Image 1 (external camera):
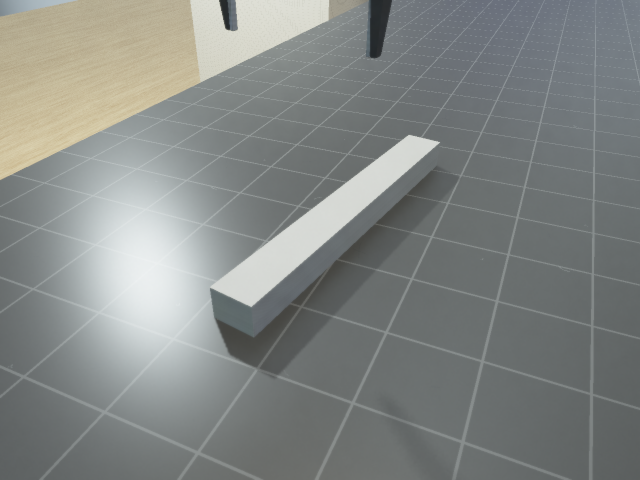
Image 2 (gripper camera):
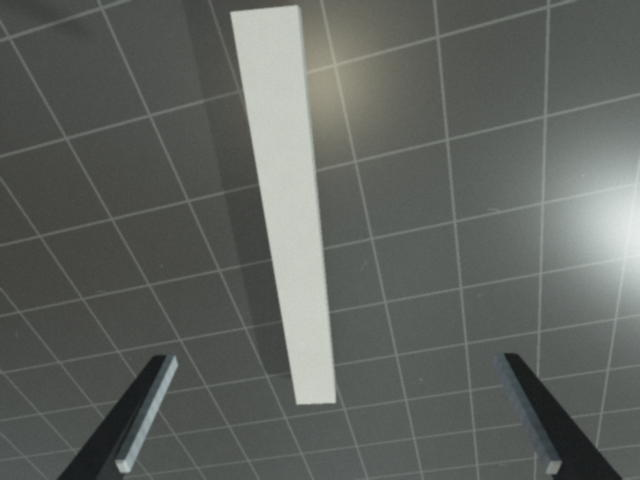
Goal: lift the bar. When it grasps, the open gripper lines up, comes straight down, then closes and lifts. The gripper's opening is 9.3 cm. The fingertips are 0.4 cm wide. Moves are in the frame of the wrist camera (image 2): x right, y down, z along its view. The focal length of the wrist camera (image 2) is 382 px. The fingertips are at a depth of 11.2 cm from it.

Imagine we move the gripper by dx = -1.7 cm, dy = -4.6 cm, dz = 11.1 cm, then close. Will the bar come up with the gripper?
Yes

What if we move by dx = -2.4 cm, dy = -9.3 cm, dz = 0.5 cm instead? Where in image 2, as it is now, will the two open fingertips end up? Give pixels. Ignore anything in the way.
(104, 54) and (405, 45)

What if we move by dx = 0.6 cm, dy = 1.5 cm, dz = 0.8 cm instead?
(204, 397) and (500, 397)

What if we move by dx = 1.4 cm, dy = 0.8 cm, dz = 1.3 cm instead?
(235, 369) and (517, 368)
